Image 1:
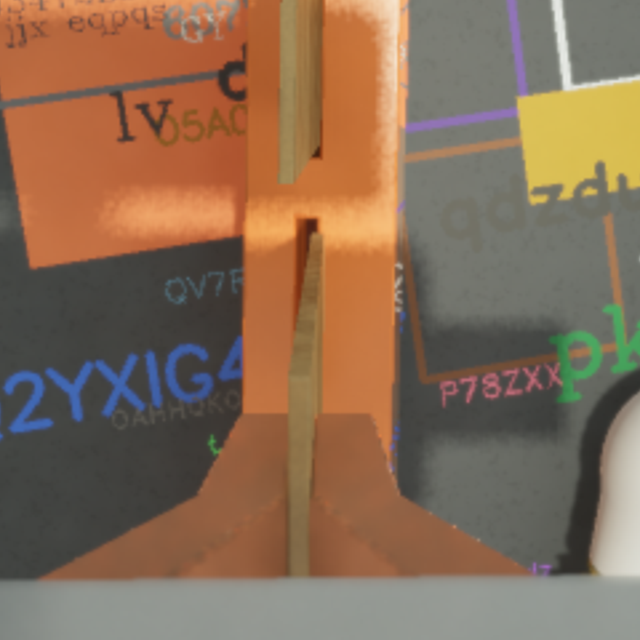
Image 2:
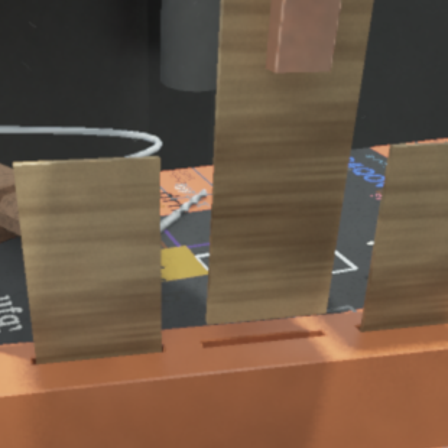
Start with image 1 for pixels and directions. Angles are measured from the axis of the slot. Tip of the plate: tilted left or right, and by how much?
Left by 2°

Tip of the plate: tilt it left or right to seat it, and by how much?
Right by 2°

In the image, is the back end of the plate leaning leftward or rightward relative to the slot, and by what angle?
Rightward, 2°

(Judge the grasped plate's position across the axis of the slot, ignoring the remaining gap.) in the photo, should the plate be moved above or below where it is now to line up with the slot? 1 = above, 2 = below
1

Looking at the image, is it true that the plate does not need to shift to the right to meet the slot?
Yes

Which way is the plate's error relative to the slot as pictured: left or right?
Right
